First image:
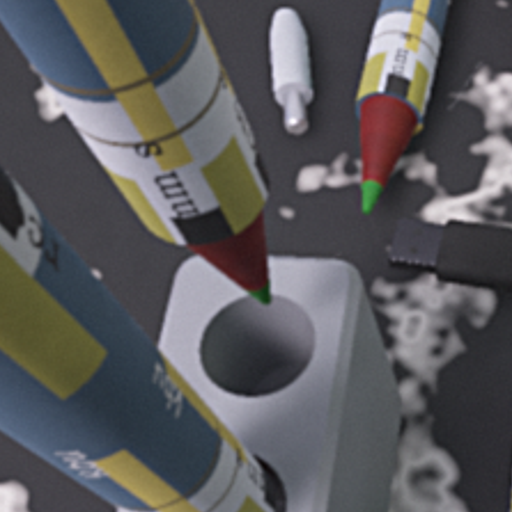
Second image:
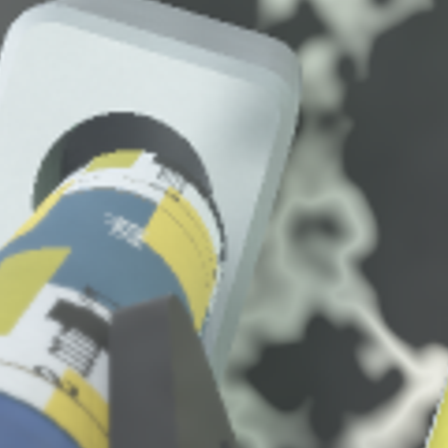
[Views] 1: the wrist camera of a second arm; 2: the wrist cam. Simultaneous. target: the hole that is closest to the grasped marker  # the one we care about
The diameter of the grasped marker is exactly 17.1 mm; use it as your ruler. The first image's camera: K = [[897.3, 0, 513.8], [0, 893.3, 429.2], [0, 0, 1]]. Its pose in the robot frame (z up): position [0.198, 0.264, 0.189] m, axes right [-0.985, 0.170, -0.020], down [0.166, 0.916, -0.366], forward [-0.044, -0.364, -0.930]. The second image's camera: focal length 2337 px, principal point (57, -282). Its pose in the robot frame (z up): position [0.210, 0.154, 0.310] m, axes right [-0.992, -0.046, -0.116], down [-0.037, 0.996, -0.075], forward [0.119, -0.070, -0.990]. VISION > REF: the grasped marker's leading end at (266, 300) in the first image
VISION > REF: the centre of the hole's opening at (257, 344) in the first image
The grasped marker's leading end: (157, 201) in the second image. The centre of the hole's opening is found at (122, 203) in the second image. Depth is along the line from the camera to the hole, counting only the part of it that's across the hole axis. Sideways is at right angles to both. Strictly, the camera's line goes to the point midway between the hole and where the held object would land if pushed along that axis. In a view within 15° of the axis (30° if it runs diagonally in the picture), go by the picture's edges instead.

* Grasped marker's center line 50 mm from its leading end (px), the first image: (135, 70)
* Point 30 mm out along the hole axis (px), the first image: (195, 245)
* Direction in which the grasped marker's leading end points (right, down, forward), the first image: [0.02, 0.36, 0.93]
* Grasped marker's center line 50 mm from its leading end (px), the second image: (110, 283)
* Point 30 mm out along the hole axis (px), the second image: (94, 244)
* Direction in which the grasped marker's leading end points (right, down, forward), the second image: [0.12, 0.07, 0.99]
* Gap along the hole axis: 10.2 mm
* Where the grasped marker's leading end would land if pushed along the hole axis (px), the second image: (164, 189)
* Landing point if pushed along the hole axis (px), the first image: (283, 330)
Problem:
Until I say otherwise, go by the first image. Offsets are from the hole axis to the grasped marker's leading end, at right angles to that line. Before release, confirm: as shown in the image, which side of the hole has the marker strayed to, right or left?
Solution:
Right
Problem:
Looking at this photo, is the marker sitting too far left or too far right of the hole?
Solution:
It's sitting too far right.
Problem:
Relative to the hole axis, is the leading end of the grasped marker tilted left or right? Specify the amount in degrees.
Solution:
0 degrees
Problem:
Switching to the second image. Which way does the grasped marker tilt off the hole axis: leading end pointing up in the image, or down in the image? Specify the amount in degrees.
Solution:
0 degrees
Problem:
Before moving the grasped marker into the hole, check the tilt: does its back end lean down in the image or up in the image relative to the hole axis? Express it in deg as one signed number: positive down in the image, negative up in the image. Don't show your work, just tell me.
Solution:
0
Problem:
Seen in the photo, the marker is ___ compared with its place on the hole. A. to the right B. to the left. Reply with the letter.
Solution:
A
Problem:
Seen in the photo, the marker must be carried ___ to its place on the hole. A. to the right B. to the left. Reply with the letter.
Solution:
B
